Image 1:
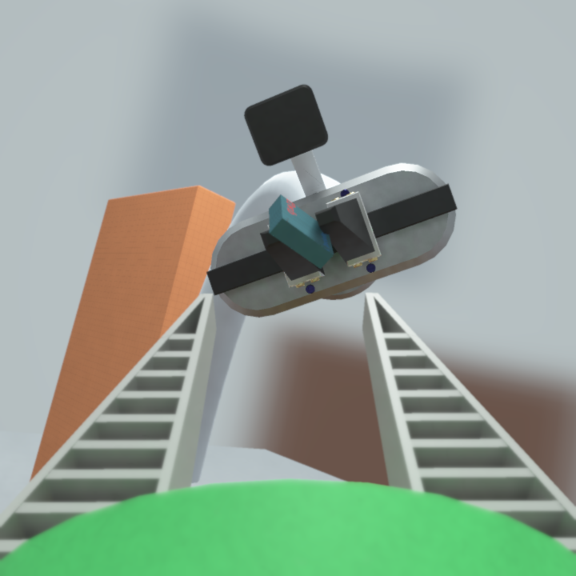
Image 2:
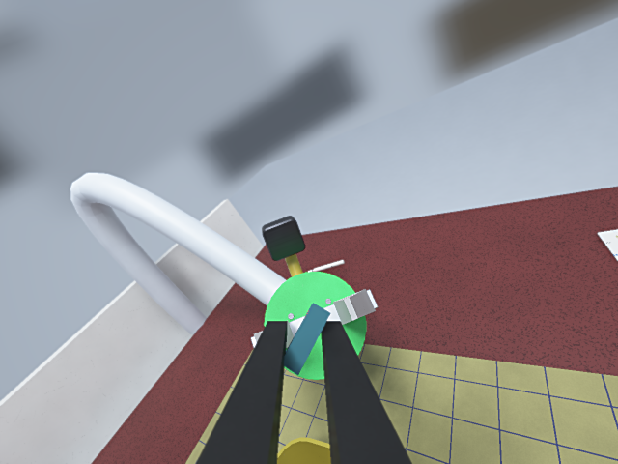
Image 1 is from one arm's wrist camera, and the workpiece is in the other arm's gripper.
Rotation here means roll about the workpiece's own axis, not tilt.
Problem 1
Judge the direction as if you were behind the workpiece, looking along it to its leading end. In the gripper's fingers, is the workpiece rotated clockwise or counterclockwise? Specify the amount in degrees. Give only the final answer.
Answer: Clockwise, 30 degrees

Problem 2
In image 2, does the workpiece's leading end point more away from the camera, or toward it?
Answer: Away
